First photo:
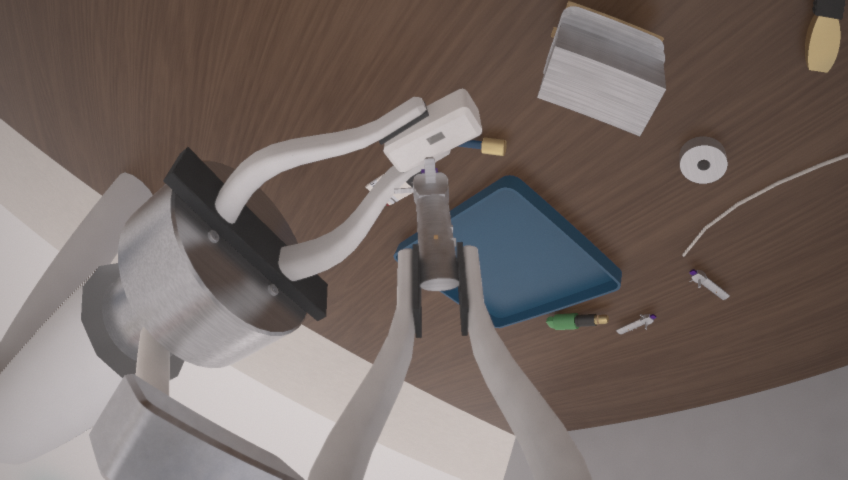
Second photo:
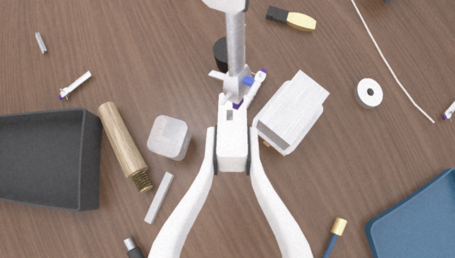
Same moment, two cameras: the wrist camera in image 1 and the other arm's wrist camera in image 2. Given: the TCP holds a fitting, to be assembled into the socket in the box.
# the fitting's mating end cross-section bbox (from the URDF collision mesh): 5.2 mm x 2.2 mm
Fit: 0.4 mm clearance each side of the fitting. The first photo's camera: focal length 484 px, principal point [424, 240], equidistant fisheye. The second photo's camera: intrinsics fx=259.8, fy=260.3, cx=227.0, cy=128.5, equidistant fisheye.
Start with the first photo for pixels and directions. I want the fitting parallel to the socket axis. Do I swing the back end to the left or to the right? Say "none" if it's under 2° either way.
left

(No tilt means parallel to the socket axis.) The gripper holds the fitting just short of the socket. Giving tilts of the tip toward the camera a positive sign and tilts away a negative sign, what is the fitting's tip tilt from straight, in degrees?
-5°

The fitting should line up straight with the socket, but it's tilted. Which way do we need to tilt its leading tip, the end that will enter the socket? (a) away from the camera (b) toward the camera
b

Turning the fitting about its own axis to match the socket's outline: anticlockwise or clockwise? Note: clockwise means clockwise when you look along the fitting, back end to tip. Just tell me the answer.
anticlockwise

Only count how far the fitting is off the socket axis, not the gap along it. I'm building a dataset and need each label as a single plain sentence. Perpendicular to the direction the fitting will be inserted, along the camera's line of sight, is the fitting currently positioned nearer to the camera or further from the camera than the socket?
It is positioned further from the camera.

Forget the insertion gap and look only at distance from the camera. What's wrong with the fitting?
Too far from the camera.

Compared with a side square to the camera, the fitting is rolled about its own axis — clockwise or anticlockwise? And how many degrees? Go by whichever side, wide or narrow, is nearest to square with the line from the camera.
2° clockwise

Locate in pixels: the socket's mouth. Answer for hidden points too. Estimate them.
[435, 138]

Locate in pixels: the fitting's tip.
[429, 171]

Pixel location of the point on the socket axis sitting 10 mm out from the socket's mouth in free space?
[435, 154]

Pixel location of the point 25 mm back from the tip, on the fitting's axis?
[433, 216]

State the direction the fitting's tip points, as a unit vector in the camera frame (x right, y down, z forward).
[-0.04, -0.61, 0.79]

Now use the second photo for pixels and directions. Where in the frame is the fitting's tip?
[238, 105]

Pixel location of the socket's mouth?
[229, 115]

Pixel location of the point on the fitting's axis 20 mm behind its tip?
[236, 61]

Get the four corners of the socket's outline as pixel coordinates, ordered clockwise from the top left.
[226, 109], [233, 109], [232, 120], [226, 120]

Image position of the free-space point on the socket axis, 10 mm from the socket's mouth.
[229, 99]

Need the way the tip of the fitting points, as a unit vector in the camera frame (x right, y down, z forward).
[0.05, 0.63, 0.77]

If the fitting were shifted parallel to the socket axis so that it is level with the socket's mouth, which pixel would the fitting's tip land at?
[237, 123]

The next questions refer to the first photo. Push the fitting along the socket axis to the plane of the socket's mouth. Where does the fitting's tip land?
[429, 151]

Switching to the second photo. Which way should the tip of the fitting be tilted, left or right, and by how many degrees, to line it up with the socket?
Left, 2 degrees
